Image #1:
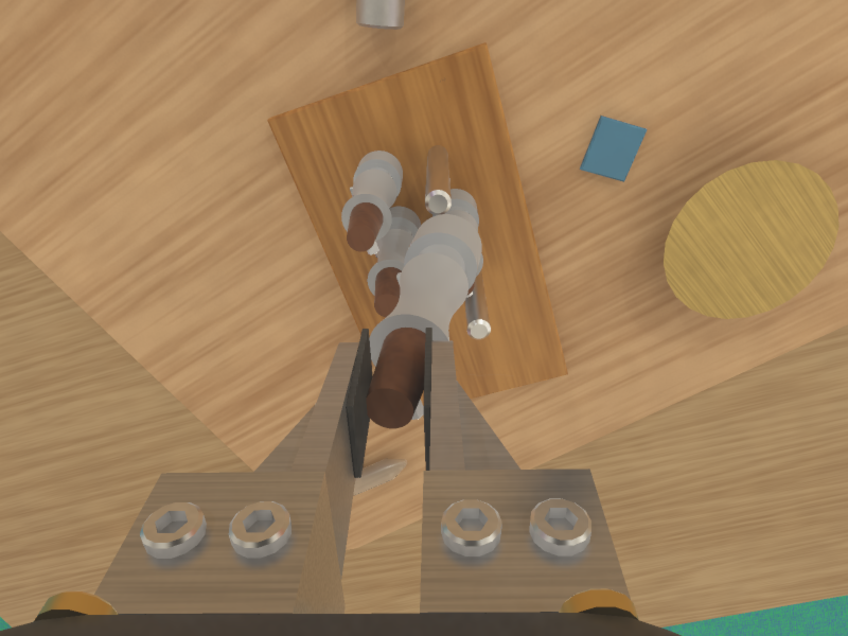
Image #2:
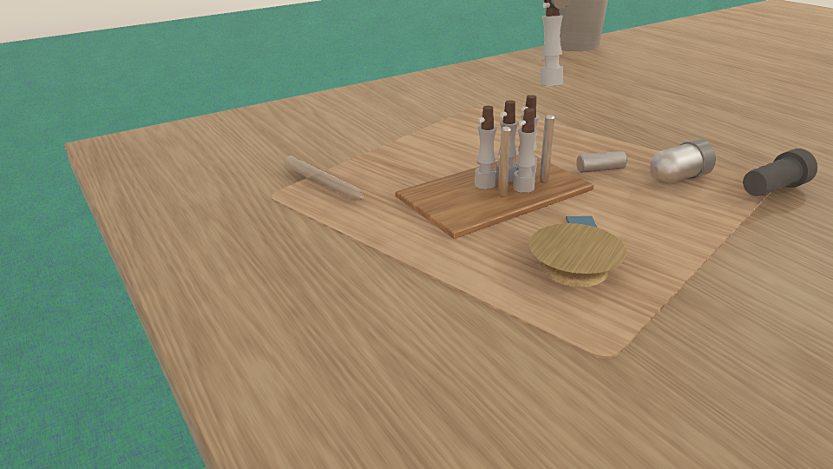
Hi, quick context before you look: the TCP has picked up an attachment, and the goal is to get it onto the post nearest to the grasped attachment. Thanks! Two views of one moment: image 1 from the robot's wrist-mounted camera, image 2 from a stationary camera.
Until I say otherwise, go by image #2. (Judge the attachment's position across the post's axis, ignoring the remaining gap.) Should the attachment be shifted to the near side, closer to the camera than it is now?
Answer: No
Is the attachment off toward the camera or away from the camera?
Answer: toward the camera
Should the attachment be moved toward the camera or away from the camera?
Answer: away from the camera
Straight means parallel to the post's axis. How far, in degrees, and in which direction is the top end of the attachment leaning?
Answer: 4° to the left
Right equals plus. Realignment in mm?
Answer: 1.0 mm
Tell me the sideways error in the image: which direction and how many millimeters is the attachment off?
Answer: Left, 1.0 mm
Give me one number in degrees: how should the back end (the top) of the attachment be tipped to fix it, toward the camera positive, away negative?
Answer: +8°
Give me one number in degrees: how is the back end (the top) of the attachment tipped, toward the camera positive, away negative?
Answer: -8°
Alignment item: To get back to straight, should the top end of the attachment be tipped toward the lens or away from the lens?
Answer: The top end should be tipped 8° toward the lens.
